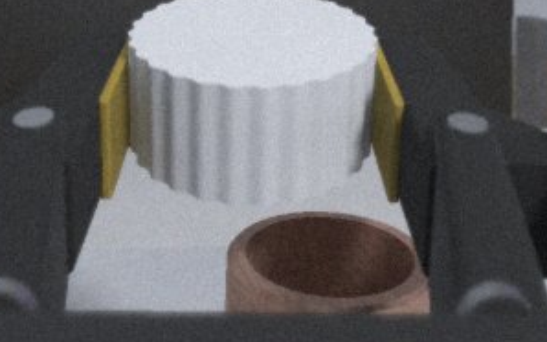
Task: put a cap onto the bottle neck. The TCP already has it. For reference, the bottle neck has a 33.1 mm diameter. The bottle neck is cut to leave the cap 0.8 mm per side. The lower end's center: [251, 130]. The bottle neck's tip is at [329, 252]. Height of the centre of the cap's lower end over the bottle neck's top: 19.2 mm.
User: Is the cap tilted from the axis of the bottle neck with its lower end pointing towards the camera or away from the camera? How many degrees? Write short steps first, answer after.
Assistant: Lower end at [251, 130]
10 mm back along its center line: [252, 72]
If it were straight, that would be at [253, 67]
The difference has a component of 3.2 px towards the camera
At about 1.37 px/mm, that's 3.2 / 1.37 = 2.3 mm
Its top leans asin(2.3 / 10) = 13° that way, so its lower end points away from the camera
Final answer: 13° away

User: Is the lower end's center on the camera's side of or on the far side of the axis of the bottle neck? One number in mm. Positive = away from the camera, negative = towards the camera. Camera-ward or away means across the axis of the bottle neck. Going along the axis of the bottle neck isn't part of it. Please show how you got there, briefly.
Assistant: Lower end at [251, 130], bottle neck at [329, 252]
Gap along the axis ≈ 19.2 mm
Pushed straight on, it lands at [247, 252]
Its miss has a component of 3.8 px towards the camera
Scale that way ≈ 2.94 px/mm
Offset = 3.8 / 2.94 = 1.3 mm
Final answer: -1.3
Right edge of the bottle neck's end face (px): [428, 257]
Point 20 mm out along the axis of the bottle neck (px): [332, 126]
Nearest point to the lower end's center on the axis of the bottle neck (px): [332, 131]
